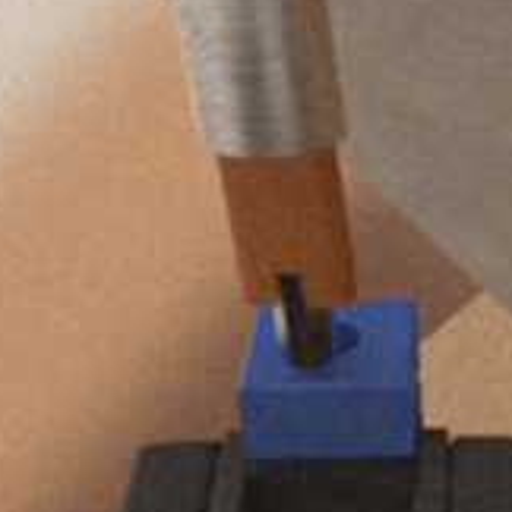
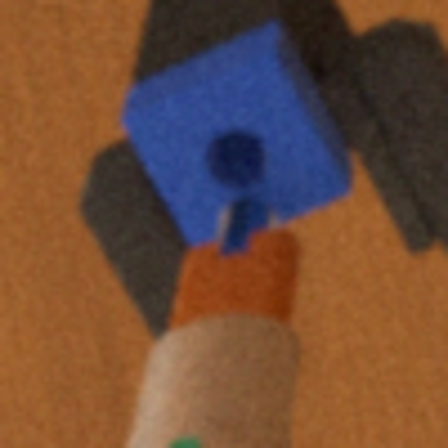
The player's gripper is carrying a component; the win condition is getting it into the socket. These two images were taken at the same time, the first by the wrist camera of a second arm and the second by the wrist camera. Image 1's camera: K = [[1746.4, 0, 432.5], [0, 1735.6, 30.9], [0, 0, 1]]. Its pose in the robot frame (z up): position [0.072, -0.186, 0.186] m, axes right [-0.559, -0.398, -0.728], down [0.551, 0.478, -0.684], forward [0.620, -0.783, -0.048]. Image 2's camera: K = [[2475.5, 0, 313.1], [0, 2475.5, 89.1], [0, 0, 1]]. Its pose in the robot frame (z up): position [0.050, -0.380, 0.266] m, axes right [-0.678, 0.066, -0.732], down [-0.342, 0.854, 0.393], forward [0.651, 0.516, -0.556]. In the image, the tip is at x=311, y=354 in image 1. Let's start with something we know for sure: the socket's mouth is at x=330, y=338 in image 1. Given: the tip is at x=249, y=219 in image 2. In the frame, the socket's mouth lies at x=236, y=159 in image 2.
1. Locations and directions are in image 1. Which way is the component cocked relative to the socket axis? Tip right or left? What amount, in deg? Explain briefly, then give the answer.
Tip at x=311, y=354
20 mm back along its center line: x=271, y=122
If it were straight, that would be at x=293, y=115
The difference has a component of 22.6 px left
At about 14.01 px/mm, that's 22.6 / 14.01 = 1.6 mm
Its tail end leans asin(1.6 / 20) = 5° that way, so its tip points right
Answer: 5° right

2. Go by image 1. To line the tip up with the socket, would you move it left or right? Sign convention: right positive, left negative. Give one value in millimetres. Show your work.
Tip at x=311, y=354, socket at x=330, y=338
Gap along the axis ≈ 1.3 mm
Pushed straight in, it lands at x=312, y=369
Its miss has a component of 20.3 px left
Scale that way ≈ 12.94 px/mm
Offset = 20.3 / 12.94 = 1.6 mm
Answer: 1.6

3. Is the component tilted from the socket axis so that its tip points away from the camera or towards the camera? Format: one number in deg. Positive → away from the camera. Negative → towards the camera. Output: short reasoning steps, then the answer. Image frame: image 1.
If it were straight, the component would be seen about 58° from end-on
It's seen about 56° from end-on
Its tail end leans 58 - 56 = 2° towards the camera, so its tip points away from the camera
Answer: 2

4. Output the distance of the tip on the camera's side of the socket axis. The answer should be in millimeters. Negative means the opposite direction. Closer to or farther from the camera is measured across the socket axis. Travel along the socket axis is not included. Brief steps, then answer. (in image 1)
Image 1: tip at x=311, y=354, socket at x=330, y=338
Image 2: tip at x=249, y=219, socket at x=236, y=159
Let g be the gap along the axis, d the offset away from image 1's camera, and s the offset to the right in image 1
s ≈ -1.6 mm
In image 1 it looks -1.0 mm out along the axis: 0.86 g + 0.52 d = -1.0
In image 2 it looks 4.4 mm out along the axis: 0.42 g - 0.69 d - 0.59 s = 4.4
Solving: g = 1.4 mm, d = -4.2 mm
Answer: 4.2
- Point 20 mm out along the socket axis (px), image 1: x=314, y=107
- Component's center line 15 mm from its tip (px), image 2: x=230, y=326
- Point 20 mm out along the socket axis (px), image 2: x=221, y=280
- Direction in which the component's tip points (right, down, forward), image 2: [0.07, -0.46, 0.89]
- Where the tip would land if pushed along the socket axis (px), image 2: x=250, y=211

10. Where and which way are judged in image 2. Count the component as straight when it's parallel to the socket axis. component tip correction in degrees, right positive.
-2

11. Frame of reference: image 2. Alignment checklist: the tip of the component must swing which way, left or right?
left
